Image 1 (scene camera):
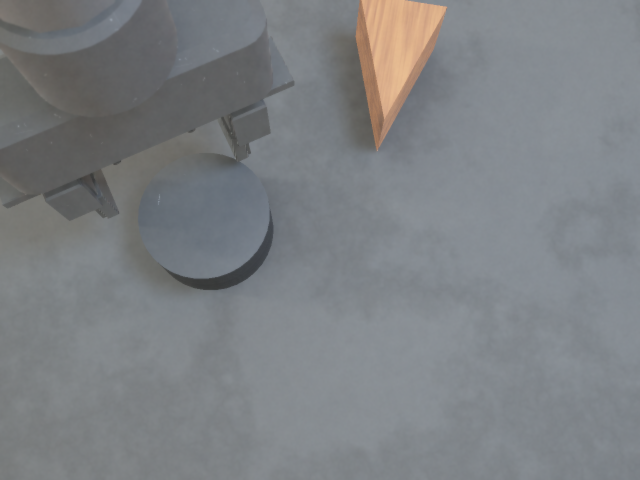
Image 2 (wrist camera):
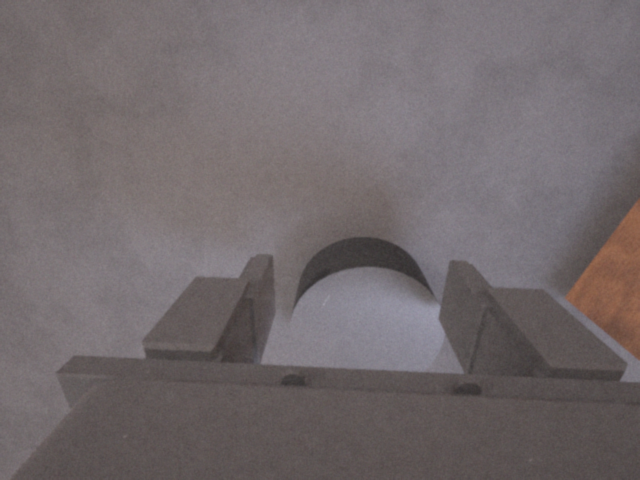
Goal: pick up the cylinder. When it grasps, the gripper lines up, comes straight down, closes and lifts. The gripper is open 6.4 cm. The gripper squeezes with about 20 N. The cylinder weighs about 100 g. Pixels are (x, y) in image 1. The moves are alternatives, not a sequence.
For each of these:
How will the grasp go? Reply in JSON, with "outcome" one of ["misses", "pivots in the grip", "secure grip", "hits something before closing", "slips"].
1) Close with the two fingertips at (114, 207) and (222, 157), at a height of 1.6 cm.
{"outcome": "hits something before closing"}
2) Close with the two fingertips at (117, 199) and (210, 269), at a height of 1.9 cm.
{"outcome": "hits something before closing"}
